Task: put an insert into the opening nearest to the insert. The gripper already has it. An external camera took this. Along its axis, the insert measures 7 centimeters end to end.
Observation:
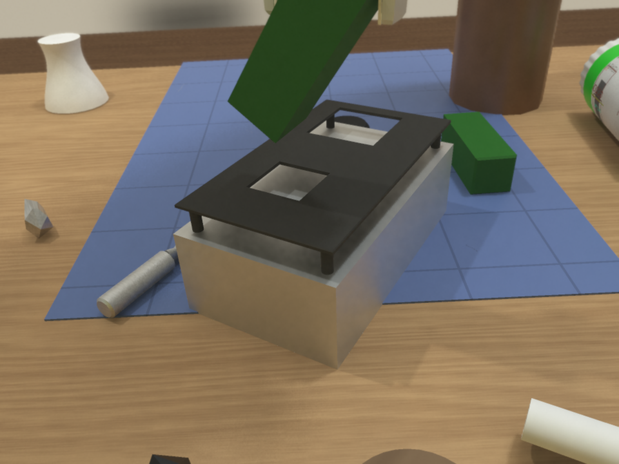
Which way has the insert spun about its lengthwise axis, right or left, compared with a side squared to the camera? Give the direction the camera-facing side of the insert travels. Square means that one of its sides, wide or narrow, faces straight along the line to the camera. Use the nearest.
Left
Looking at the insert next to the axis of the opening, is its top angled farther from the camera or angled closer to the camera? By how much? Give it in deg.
Closer, 22 deg
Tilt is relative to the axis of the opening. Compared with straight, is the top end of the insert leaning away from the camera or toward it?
Toward
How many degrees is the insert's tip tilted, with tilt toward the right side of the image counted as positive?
-28°
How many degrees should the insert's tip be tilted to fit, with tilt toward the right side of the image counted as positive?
28°
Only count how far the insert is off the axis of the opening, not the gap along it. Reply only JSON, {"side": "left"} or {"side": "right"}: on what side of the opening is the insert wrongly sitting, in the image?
{"side": "left"}
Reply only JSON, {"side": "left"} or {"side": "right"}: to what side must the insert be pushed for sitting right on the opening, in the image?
{"side": "right"}
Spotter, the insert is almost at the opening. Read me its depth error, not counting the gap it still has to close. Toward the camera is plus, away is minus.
+2.2 mm
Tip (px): (267, 112)
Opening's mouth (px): (288, 179)
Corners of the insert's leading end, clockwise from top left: (230, 104), (261, 84), (301, 119), (273, 142)
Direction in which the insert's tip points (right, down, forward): [-0.45, 0.53, 0.72]
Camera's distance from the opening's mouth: 24.6 cm
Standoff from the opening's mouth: 32.8 mm
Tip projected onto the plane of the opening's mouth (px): (273, 183)
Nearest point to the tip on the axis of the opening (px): (283, 108)
